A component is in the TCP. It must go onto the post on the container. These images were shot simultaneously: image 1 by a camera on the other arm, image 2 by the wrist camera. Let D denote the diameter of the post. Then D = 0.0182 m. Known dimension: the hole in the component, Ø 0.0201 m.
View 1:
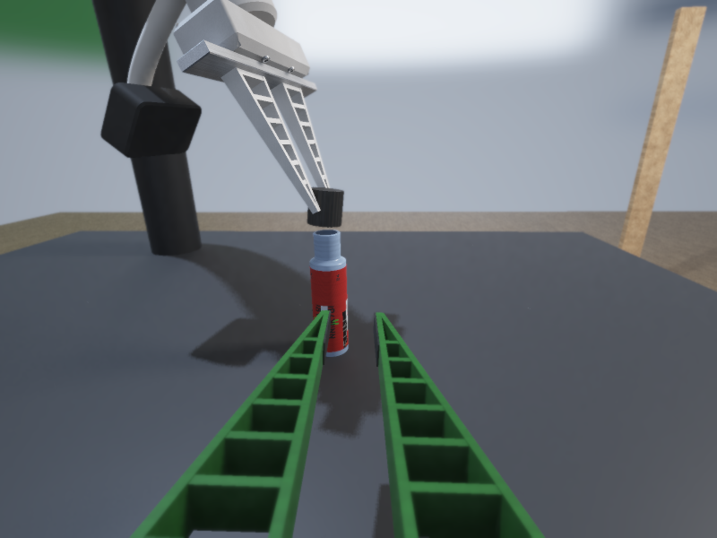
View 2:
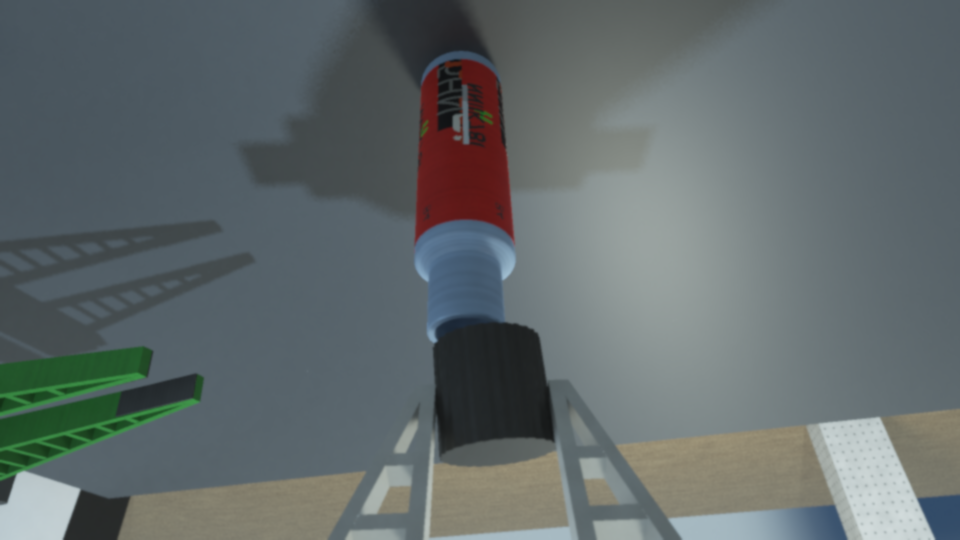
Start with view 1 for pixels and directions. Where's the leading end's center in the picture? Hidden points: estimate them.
[324, 223]
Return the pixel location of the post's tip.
[326, 232]
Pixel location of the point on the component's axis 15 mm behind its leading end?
[325, 202]
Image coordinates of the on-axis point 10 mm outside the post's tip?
[326, 217]
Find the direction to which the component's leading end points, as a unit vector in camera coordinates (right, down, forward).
[-0.09, 0.95, 0.30]
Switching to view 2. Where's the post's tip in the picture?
[466, 333]
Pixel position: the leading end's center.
[486, 345]
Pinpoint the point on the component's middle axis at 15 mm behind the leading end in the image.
[493, 411]
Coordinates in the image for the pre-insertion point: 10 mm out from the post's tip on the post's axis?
[467, 373]
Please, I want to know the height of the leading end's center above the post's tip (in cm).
0.47
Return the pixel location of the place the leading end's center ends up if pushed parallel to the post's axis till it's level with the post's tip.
[485, 326]
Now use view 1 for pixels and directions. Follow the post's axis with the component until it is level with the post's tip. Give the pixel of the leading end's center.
[324, 230]
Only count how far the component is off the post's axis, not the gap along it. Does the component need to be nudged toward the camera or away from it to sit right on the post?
Toward it
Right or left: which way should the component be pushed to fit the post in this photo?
It should be pushed to the right.
